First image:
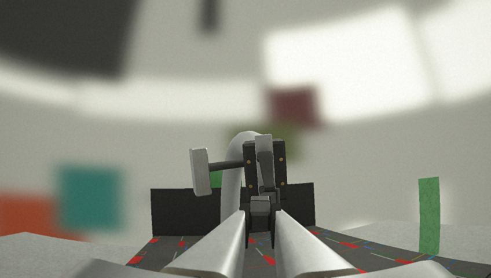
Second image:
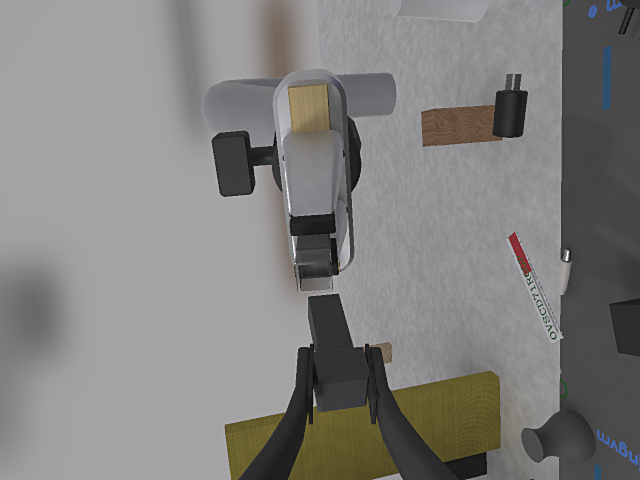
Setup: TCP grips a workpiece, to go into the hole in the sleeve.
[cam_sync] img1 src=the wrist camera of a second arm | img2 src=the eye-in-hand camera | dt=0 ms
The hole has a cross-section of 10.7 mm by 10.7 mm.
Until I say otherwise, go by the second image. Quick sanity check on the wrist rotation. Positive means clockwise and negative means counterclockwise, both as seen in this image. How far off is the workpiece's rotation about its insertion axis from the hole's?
4°
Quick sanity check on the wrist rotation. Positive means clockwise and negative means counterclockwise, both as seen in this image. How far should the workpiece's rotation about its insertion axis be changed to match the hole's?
-4°
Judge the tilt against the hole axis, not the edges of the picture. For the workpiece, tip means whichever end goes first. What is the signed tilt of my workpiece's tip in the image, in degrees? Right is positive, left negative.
-9°
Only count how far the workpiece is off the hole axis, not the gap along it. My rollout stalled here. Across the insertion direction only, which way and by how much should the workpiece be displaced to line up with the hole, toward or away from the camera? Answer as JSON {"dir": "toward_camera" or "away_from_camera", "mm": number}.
{"dir": "toward_camera", "mm": 4}
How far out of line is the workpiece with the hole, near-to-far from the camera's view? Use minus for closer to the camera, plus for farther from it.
+4 mm
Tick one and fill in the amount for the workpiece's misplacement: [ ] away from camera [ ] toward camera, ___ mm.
Away from camera, 4 mm
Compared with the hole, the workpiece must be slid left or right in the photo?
Left
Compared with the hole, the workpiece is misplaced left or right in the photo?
Right
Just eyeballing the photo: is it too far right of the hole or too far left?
It's too far right.
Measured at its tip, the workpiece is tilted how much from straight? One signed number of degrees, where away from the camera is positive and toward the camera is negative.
-13°
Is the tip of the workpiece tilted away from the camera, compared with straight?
No
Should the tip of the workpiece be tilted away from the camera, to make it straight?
Yes
